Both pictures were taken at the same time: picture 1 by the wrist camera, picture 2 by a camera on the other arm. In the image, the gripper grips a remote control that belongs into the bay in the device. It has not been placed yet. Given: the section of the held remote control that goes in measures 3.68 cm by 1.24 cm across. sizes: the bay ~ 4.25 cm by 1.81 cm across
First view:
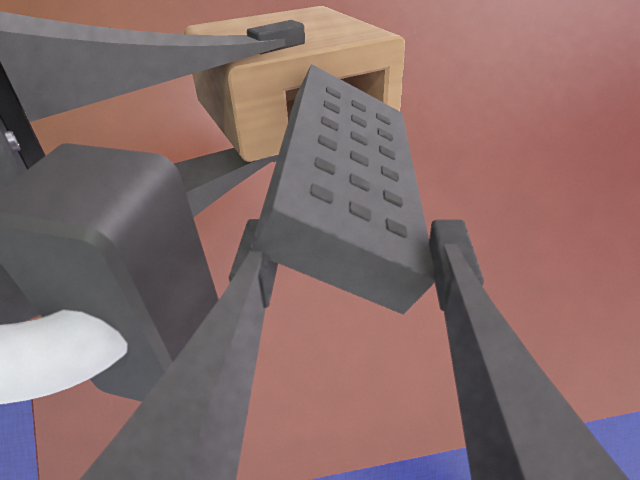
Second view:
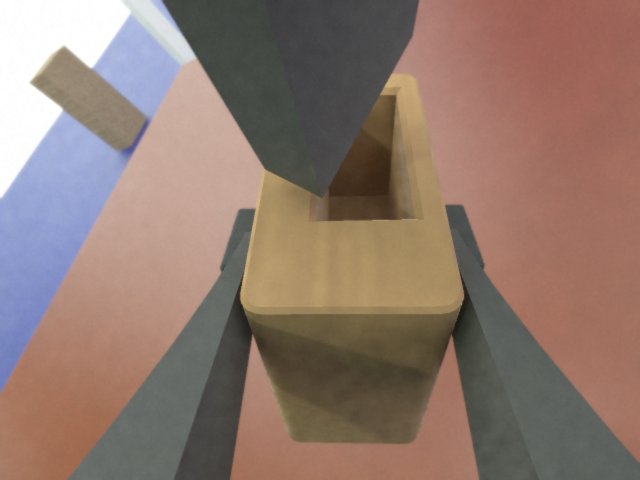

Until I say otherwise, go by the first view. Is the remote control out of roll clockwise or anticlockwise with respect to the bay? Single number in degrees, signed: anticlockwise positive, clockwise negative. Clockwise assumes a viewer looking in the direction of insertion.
-29.1

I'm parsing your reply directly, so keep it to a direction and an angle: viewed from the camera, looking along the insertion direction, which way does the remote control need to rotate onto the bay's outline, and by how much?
counterclockwise 29.1°

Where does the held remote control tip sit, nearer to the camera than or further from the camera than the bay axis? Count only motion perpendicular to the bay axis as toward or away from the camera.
Nearer

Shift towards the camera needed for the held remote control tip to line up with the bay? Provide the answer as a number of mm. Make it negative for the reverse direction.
-4

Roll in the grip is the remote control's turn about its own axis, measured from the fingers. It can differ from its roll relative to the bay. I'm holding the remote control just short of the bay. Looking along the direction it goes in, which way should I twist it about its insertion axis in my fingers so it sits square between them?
Counterclockwise

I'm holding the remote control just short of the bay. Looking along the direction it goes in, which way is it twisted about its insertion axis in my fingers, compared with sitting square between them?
Clockwise

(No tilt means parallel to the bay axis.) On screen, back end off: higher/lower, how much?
Lower, 17.9°

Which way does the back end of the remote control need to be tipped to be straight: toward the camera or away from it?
The back end needs to be tipped away from the camera.

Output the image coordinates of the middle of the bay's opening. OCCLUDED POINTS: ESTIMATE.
(339, 104)

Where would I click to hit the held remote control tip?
(349, 103)

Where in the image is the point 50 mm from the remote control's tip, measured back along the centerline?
(347, 172)

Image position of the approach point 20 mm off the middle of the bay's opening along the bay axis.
(366, 122)

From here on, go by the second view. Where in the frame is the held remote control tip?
(339, 102)

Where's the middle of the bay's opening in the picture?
(362, 144)

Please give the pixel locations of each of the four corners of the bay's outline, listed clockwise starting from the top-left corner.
(322, 92), (396, 89), (415, 214), (316, 216)

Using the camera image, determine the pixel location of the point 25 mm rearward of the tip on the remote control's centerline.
(331, 12)

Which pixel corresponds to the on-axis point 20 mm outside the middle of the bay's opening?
(363, 53)

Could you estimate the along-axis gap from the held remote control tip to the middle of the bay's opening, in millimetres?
11 mm

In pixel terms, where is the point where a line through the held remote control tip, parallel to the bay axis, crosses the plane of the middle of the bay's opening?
(341, 150)

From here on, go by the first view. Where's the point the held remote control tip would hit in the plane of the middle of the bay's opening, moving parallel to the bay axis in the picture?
(334, 93)
